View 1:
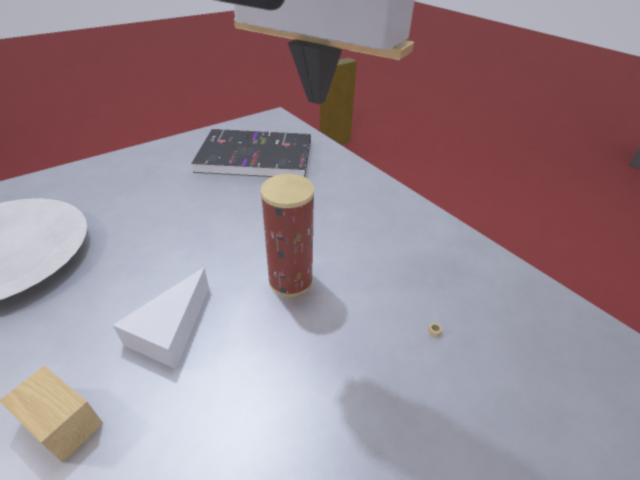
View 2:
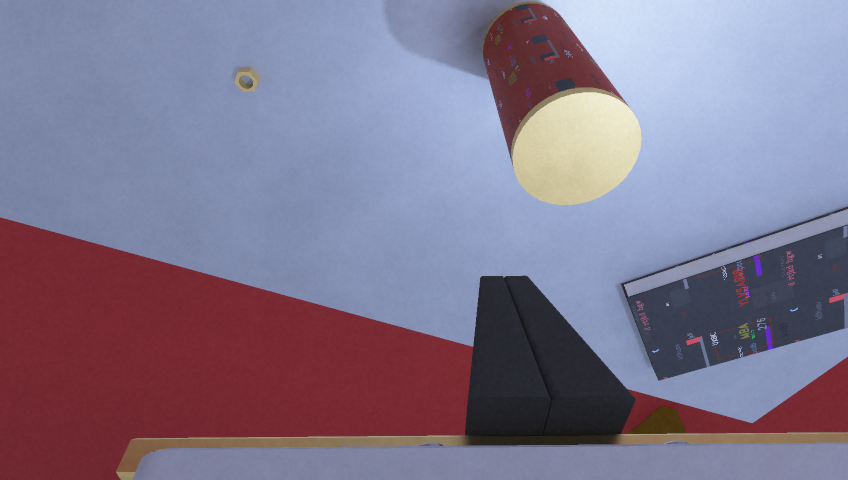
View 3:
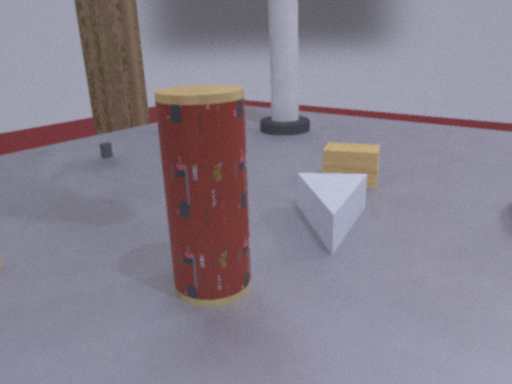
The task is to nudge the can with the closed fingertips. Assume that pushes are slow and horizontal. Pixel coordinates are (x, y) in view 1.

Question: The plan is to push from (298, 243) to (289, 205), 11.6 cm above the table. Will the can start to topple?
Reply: Yes.
